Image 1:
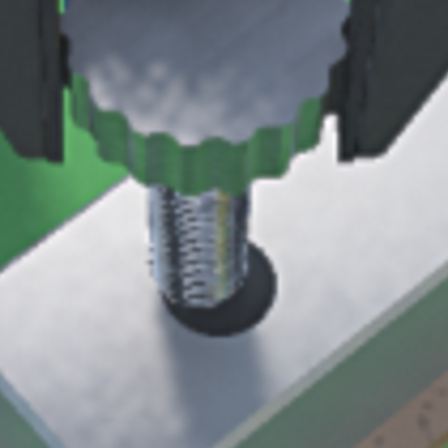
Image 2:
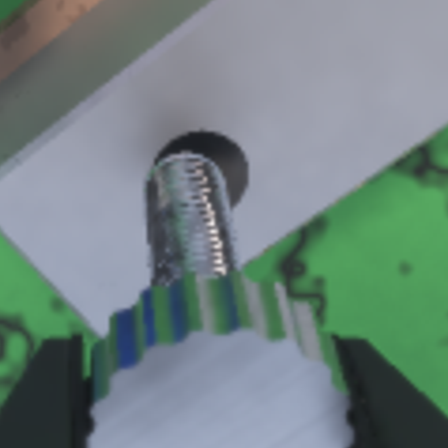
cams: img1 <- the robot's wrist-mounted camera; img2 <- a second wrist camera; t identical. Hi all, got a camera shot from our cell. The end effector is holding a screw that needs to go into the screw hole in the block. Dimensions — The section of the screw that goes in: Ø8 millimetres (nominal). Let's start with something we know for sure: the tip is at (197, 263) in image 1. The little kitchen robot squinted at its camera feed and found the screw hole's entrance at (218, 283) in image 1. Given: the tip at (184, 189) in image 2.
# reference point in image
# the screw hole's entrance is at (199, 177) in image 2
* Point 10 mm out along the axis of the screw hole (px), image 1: (222, 227)
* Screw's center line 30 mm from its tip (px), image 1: (202, 85)
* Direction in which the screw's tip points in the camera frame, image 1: [0.02, 0.46, 0.89]
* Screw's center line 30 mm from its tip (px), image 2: (209, 366)
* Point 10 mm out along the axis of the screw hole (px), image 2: (209, 223)
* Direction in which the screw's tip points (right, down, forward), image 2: [0.02, -0.59, 0.81]
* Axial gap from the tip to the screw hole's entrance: 3.3 mm
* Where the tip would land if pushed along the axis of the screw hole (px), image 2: (181, 174)
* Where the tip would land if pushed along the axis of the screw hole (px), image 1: (197, 281)
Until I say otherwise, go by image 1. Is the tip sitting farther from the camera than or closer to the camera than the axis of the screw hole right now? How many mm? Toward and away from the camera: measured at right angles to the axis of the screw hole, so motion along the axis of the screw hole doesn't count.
Farther, 0.1 mm
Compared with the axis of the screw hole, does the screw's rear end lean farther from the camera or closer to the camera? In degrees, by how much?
Closer, 2 degrees
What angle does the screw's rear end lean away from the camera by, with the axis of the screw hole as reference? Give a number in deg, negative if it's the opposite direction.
-2
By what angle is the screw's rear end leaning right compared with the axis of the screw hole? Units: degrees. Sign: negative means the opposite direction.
0
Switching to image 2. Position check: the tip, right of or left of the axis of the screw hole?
Left
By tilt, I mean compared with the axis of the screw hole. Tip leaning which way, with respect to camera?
Toward the camera.
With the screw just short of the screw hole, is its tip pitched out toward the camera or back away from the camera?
Out toward the camera
